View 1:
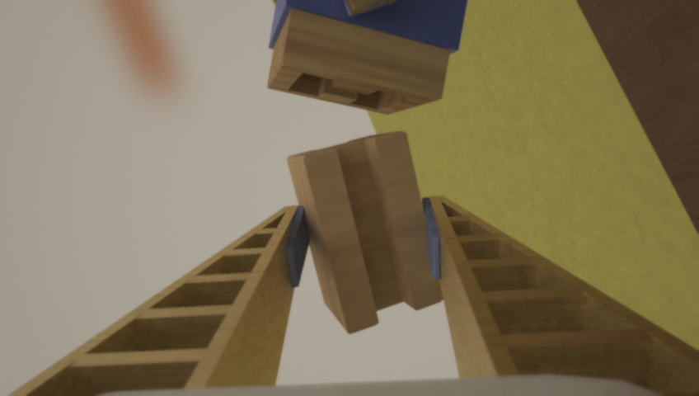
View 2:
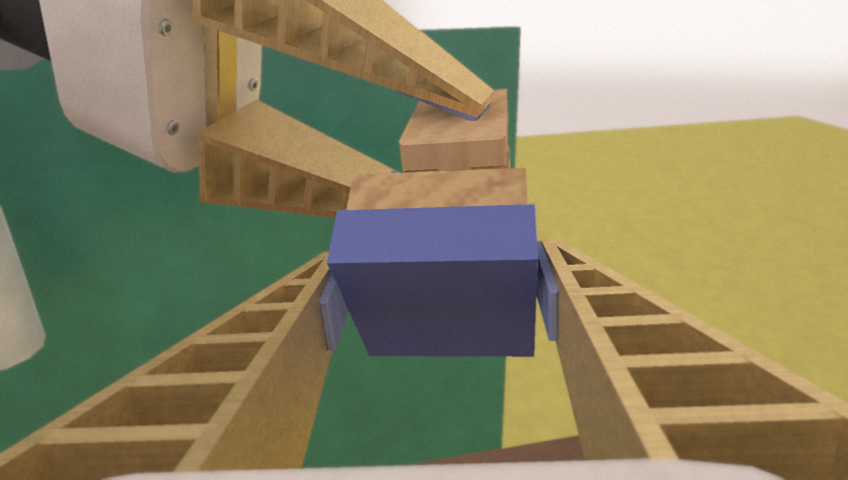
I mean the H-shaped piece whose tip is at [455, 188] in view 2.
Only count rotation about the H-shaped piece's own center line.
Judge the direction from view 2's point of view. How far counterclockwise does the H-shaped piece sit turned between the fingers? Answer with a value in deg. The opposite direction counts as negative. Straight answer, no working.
20

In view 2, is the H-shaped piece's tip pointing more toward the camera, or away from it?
Toward
